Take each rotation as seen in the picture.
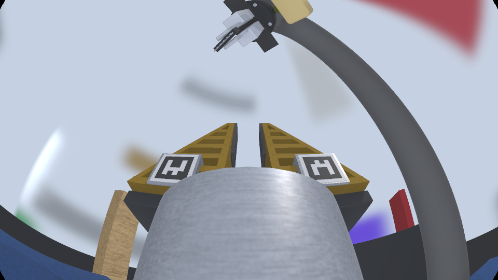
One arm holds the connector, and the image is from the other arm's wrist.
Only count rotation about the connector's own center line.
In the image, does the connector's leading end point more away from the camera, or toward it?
toward
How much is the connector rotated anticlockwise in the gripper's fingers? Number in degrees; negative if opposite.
+7.0
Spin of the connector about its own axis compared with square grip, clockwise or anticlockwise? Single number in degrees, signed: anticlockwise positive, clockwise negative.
+7.0
